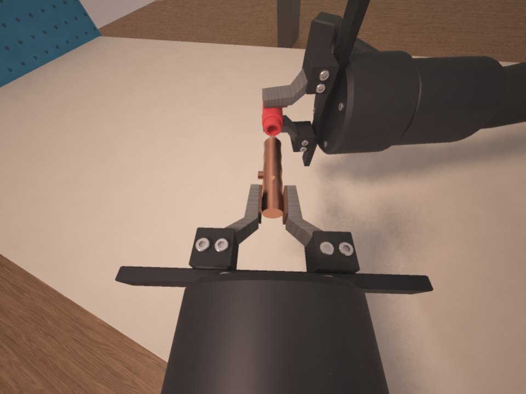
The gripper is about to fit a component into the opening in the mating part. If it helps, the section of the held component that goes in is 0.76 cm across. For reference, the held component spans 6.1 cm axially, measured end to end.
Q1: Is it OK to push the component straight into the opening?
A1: No. Swing the component's back end 5 deg away from the viewer, pivoting on its tip. Move the component 2.4 mm toward the viewer. Then guide it straight in.
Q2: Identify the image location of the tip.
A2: (272, 139)
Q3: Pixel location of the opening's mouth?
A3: (272, 129)
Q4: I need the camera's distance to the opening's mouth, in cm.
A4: 14.6 cm
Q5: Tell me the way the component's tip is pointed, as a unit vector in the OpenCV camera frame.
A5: [0.03, -0.84, 0.55]
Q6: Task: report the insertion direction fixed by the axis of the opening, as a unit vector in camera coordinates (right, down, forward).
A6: [0.02, -0.88, 0.48]
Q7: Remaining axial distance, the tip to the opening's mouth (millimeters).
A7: 7.2 mm
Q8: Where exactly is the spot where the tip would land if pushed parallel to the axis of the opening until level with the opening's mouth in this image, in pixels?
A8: (272, 132)
